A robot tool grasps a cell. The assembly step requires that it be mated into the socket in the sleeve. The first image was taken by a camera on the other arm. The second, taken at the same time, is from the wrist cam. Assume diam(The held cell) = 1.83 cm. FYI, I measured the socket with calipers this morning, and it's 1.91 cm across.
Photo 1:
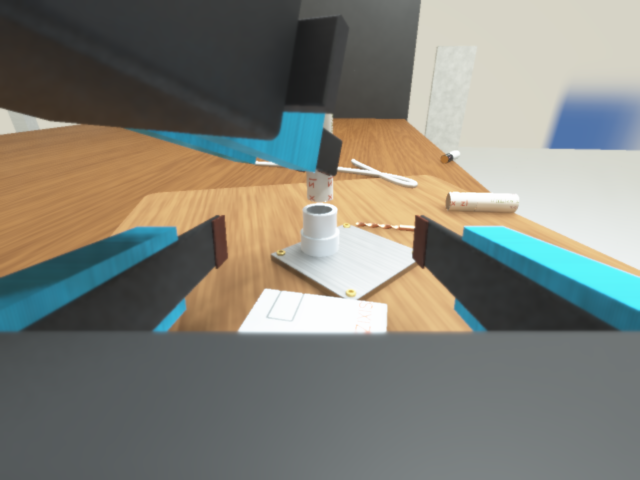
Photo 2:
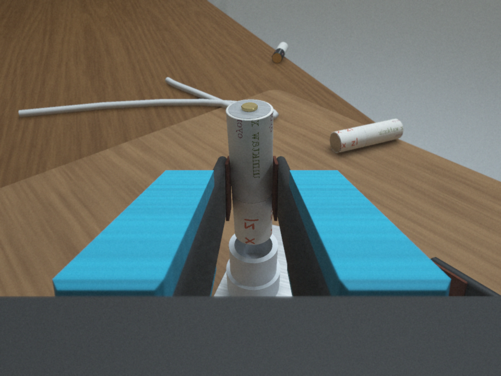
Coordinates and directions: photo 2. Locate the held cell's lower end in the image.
[253, 231]

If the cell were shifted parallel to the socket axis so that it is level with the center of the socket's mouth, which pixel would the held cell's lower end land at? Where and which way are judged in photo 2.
[253, 243]

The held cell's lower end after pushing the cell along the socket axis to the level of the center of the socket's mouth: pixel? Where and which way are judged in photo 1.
[320, 209]

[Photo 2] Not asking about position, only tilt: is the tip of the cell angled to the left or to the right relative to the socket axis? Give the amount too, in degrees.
right, 1 deg

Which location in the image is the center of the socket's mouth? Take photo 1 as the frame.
[319, 209]

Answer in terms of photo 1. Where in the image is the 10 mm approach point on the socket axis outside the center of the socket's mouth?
[319, 195]

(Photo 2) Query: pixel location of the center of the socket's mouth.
[253, 244]

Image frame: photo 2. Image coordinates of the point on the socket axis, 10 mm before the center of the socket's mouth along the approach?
[253, 229]

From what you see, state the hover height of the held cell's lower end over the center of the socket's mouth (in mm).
7.9 mm

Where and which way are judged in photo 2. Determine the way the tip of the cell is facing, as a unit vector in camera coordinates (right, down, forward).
[0.03, 0.80, 0.60]

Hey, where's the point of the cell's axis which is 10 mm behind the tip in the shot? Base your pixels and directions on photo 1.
[319, 184]

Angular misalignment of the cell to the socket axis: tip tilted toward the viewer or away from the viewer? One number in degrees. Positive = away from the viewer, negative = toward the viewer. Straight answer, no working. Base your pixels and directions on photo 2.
0

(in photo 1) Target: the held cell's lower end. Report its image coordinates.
[320, 198]

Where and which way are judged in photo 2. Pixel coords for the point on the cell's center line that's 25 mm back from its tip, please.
[252, 191]
